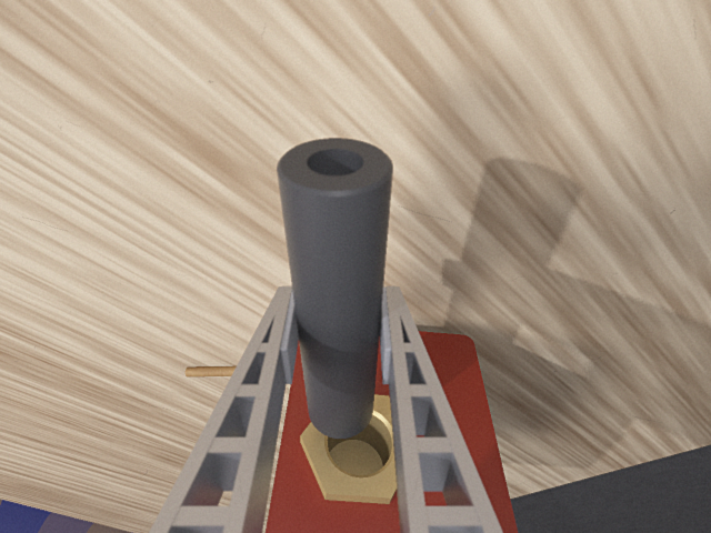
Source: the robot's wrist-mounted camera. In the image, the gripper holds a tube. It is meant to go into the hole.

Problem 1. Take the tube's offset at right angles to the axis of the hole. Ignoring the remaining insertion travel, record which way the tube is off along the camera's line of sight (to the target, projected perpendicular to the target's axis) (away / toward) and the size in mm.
Away, 6 mm
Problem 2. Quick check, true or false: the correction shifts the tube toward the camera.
True
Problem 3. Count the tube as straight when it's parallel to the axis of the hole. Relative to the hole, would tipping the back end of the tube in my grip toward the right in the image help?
Yes
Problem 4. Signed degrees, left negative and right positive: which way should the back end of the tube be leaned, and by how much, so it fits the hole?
+4°
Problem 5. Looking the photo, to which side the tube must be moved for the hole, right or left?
Right
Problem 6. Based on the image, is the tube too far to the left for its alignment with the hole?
Yes
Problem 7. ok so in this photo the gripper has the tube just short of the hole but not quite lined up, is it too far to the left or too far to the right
too far to the left
